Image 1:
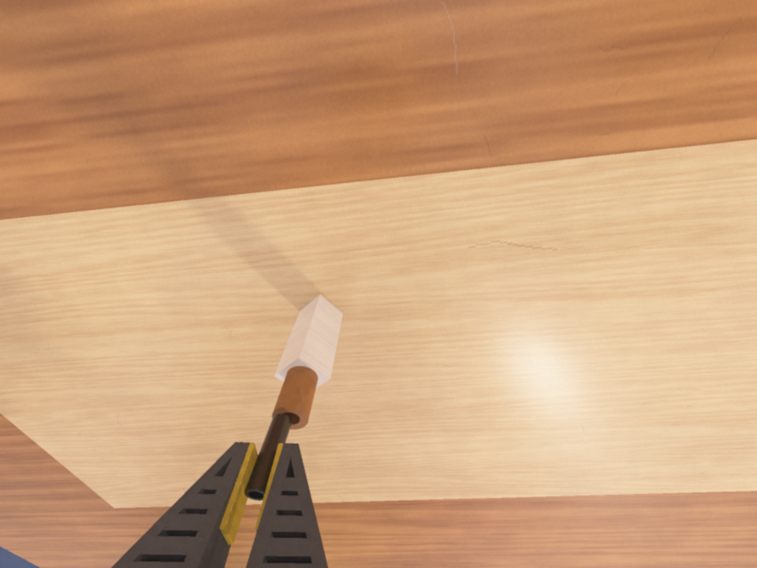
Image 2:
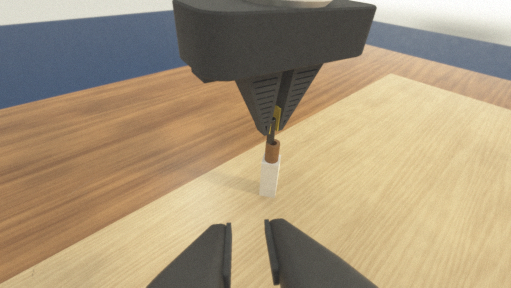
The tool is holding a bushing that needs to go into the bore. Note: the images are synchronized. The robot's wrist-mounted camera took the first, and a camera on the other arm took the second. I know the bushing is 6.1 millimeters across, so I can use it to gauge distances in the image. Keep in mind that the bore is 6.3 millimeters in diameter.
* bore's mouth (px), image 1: (290, 418)
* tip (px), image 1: (282, 420)
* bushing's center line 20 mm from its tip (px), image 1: (257, 490)
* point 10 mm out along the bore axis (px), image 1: (281, 449)
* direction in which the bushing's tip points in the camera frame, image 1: [0.05, -0.53, 0.85]
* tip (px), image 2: (270, 141)
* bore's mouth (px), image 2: (273, 143)
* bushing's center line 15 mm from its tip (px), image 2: (271, 125)
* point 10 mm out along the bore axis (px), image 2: (274, 132)
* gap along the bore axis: 1.5 mm
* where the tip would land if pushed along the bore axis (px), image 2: (270, 143)
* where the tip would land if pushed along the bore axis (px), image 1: (283, 415)
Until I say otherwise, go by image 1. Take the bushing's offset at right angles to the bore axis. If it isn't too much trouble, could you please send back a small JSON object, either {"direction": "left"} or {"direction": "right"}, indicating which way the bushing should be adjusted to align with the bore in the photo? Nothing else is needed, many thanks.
{"direction": "right"}
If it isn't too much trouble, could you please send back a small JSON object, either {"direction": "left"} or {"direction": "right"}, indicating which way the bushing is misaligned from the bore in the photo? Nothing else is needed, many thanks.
{"direction": "left"}
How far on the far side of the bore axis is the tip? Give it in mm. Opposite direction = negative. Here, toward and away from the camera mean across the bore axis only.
-0.7
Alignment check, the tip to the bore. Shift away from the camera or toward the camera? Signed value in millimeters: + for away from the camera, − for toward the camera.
+0.7
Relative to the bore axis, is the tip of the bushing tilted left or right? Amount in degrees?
right, 2 degrees
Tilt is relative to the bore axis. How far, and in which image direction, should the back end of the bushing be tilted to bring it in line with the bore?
2° to the right
